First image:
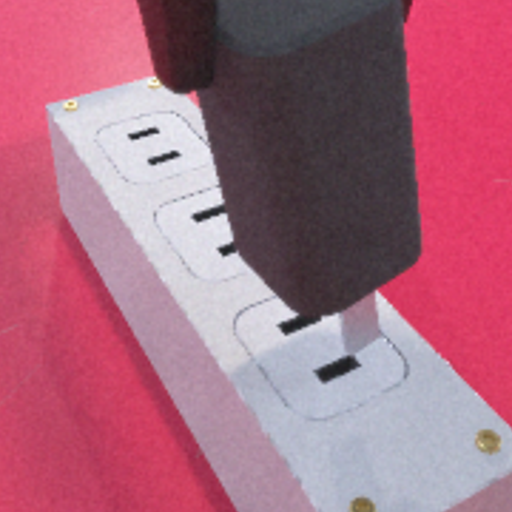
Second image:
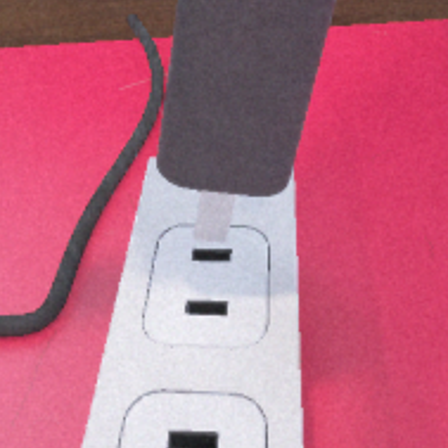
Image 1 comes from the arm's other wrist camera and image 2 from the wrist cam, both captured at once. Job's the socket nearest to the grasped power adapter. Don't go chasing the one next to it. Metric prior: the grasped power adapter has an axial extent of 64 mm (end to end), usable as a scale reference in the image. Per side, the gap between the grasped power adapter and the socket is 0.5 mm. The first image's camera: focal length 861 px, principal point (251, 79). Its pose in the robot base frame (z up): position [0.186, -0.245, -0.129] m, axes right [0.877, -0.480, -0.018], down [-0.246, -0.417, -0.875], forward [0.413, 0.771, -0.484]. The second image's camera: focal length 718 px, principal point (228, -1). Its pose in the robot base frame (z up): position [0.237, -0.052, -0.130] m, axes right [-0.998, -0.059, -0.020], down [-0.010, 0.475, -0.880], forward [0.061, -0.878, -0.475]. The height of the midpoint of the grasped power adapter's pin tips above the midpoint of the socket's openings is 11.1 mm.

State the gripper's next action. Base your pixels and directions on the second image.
Swing the grasped power adapter's back end 10° left, pivoting on its tip. Roll it 3° clockwise, as seen from its back end. Move the grasped power adapter 0.8 mm left and 6.4 mm closer to the camera. Then slide it straight in.
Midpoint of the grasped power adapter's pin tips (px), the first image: (339, 322)
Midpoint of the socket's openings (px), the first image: (317, 344)
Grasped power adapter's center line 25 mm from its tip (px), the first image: (320, 212)
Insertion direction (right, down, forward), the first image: [0.02, 0.87, 0.48]
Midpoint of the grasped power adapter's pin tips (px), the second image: (210, 214)
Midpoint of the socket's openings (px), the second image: (209, 280)
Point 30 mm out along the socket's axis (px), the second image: (203, 163)
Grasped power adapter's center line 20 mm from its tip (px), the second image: (225, 137)
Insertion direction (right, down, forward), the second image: [0.02, 0.88, 0.47]
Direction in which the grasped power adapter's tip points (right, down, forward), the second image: [-0.15, 0.86, 0.49]
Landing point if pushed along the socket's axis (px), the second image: (212, 254)
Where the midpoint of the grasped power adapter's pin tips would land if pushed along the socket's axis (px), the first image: (337, 369)
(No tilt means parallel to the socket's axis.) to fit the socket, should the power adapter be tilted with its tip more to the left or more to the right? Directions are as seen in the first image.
left
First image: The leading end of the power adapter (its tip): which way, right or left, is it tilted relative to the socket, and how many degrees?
Right, 8°
